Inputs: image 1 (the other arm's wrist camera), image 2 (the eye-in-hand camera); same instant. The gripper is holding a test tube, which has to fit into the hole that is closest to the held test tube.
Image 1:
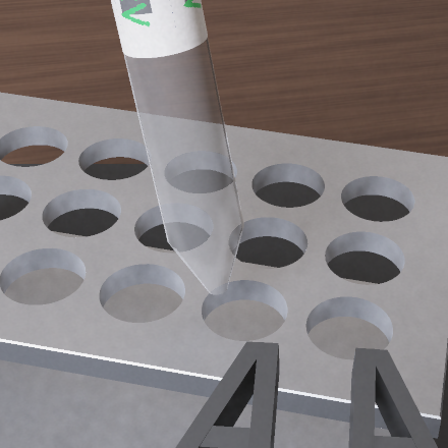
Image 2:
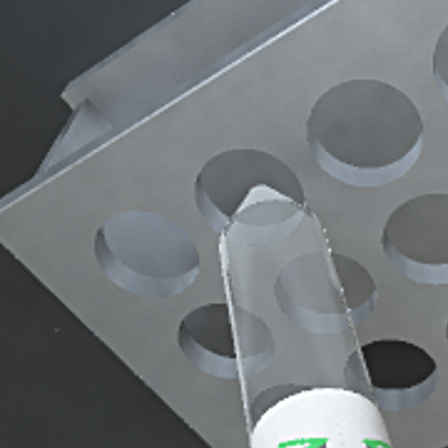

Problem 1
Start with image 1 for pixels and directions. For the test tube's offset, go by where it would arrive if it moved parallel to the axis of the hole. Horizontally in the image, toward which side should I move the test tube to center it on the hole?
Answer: The right.

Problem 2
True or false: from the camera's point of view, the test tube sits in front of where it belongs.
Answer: True

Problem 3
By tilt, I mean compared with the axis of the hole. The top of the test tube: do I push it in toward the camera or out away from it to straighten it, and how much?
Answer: In toward the camera, 11 degrees

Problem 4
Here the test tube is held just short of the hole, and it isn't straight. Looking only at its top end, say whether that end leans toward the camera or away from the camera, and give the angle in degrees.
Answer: Away from the camera, 11°

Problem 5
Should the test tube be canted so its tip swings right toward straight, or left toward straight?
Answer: Left

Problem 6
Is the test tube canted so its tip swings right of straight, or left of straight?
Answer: Right

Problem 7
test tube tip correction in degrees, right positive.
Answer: -10
